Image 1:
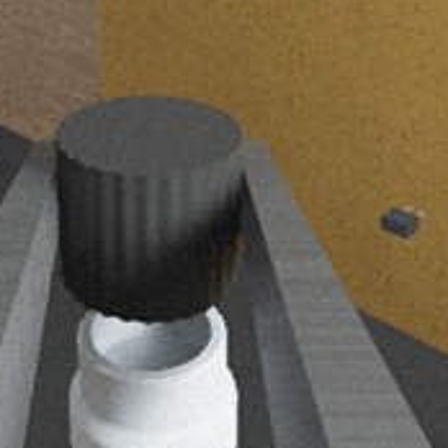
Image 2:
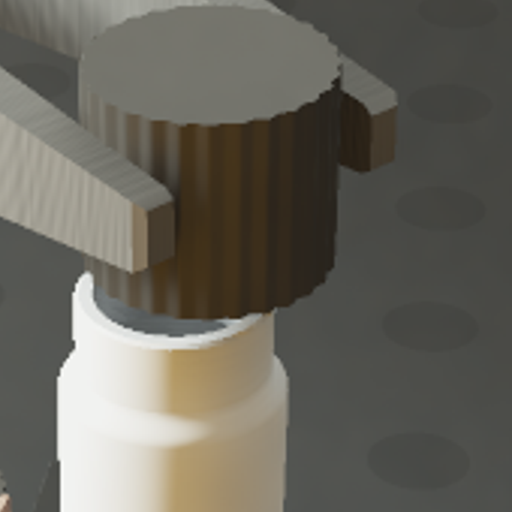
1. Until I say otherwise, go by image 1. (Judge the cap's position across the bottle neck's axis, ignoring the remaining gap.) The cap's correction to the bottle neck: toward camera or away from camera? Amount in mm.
Toward camera, 7.4 mm.
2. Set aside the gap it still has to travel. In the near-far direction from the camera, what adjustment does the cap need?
Move it nearer the camera.
